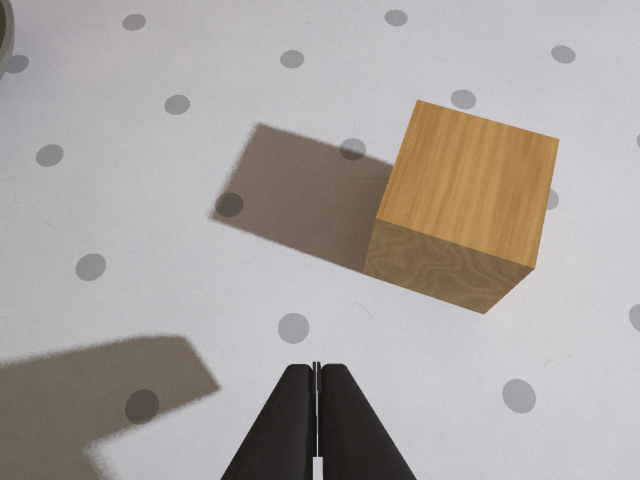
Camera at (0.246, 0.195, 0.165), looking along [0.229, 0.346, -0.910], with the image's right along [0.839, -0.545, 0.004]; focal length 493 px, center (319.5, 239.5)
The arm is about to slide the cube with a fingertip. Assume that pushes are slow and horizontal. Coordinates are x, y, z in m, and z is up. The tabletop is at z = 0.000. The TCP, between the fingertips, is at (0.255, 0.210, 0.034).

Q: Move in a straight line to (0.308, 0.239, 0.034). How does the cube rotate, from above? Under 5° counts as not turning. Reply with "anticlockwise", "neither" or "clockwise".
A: clockwise
